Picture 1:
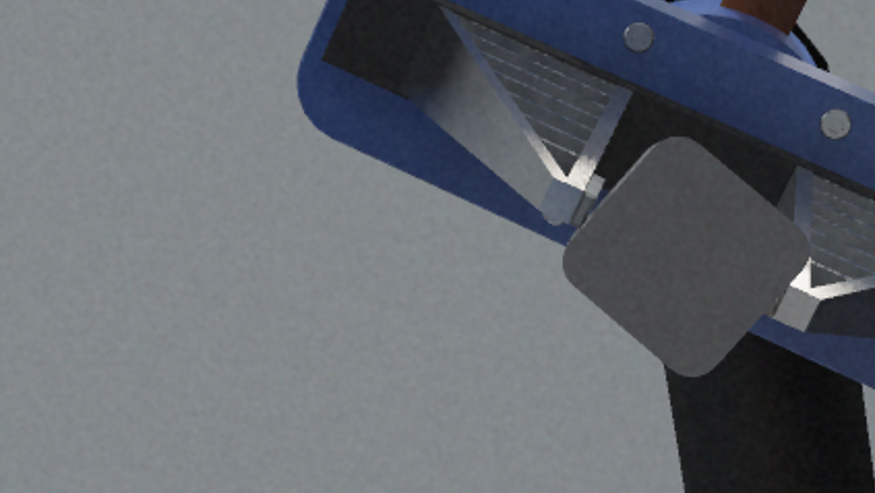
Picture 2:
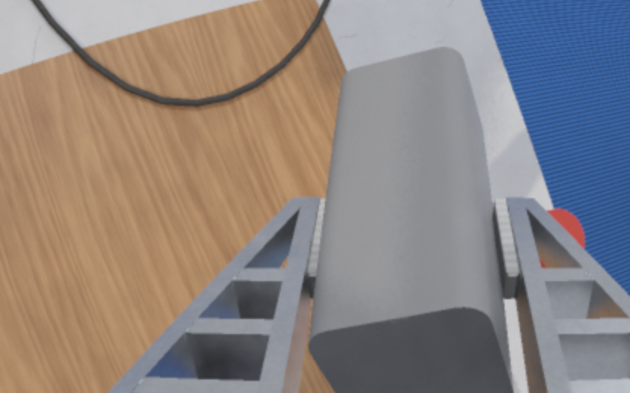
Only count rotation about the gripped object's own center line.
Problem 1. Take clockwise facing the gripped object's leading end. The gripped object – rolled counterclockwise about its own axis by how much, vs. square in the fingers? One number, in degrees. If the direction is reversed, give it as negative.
-16
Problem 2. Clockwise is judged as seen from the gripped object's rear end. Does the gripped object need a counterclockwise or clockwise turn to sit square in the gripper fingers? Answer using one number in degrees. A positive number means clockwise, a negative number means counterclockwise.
16
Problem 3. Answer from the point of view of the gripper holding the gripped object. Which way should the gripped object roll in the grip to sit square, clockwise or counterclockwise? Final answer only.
Clockwise
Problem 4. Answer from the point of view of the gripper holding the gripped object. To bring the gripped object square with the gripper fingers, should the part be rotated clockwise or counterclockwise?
Clockwise
